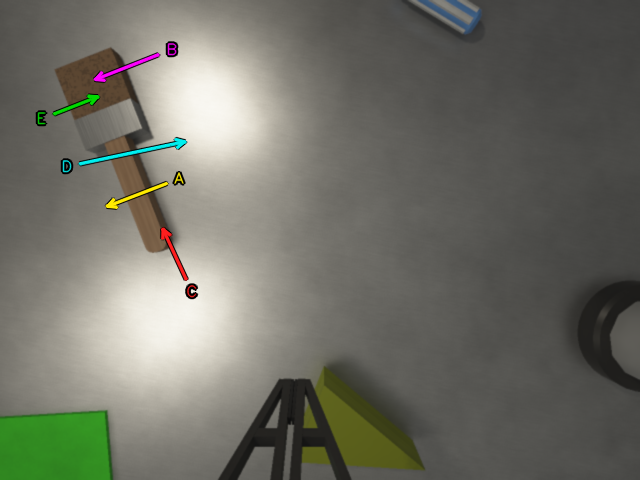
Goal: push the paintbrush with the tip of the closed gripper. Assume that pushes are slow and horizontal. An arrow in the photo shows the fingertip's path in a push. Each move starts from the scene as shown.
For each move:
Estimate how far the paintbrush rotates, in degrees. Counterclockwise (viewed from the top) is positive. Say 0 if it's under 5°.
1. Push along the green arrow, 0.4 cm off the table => -15
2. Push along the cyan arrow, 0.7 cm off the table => 43
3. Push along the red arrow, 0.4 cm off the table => 0
